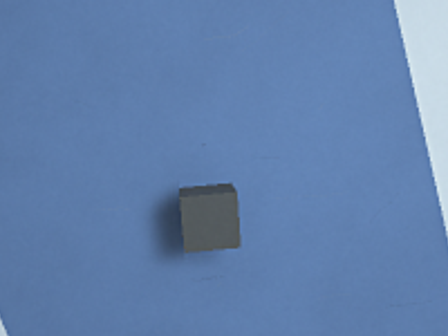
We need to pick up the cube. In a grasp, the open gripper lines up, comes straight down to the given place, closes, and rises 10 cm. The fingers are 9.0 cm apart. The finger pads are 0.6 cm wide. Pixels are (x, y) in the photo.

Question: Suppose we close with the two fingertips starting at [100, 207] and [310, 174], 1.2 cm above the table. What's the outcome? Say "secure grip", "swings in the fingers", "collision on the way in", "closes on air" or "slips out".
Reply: secure grip
